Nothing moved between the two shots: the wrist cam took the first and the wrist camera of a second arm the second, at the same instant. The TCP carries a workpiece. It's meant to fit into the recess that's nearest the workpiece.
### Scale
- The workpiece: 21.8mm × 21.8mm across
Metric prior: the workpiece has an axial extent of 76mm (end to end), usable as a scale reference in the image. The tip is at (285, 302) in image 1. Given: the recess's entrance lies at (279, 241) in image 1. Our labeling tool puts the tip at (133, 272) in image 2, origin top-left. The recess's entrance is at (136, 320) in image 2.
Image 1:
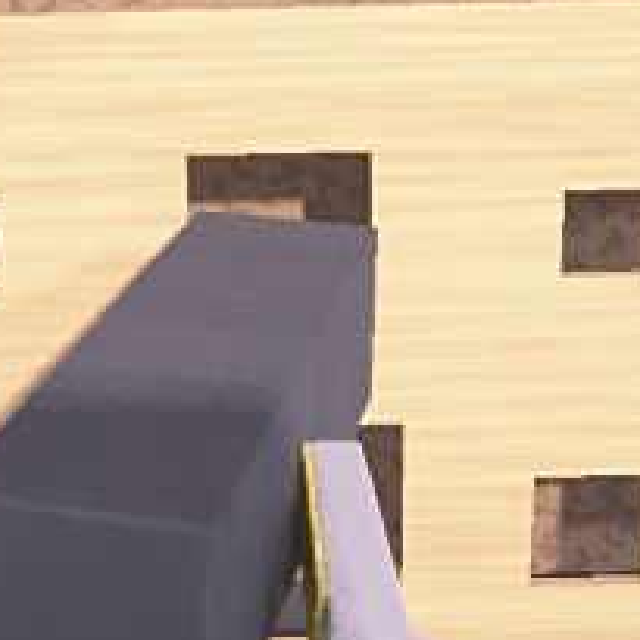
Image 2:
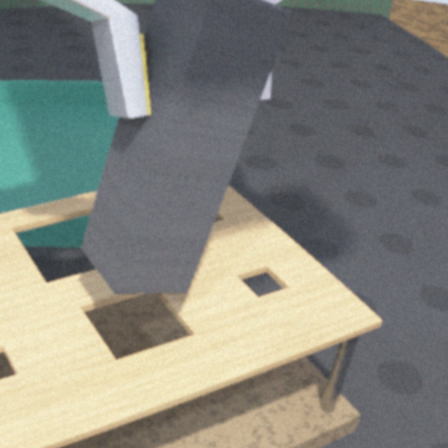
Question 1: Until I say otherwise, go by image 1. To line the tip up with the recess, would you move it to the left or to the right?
right
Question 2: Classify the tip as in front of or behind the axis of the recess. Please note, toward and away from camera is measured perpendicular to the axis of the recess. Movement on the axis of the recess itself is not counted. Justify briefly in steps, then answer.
Image 1: tip at (285, 302), recess at (279, 241)
Image 2: tip at (133, 272), recess at (136, 320)
Let g be the gap along the axis, d the offset away from image 1's camera, and s the offset to the right in image 1
s ≈ -1.0 mm
In image 1 it looks 7.4 mm out along the axis: 0.31 g + 0.95 d + 0.01 s = 7.4
In image 2 it looks 12.6 mm out along the axis: 0.76 g + 0.5 d - 0.42 s = 12.6
Solving: g = 13.9 mm, d = 3.3 mm
Final answer: behind
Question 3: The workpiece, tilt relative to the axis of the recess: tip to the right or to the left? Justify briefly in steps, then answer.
Tip at (285, 302)
50 mm back along its center line: (170, 486)
If it were straight, that would be at (327, 486)
The difference has a component of 153.8 px to the left
At about 10.84 px/mm, that's 153.8 / 10.84 = 14.2 mm
Its back end leans asin(14.2 / 50) = 16° that way, so its tip points to the right
Final answer: right
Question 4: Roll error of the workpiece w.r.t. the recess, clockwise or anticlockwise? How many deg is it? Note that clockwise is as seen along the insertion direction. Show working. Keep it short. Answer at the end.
Across its tip, its midline runs from (203, 294) to (370, 311)
Matched to the recess, that would run from (203, 296) to (370, 309)
So it's rolled about 1° clockwise
Final answer: clockwise, 1 deg
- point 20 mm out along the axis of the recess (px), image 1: (292, 292)
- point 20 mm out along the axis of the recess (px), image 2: (138, 260)
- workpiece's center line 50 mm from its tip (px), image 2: (192, 92)
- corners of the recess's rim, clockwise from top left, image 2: (79, 306), (154, 285), (195, 334), (116, 360)
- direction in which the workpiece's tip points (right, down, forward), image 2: [-0.30, 0.80, 0.51]
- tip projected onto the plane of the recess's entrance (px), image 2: (131, 312)
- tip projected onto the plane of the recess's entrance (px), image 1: (277, 266)
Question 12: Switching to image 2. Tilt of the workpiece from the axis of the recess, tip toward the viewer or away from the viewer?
toward
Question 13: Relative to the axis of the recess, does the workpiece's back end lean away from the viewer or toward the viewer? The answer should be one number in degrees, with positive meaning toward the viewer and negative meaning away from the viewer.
-9
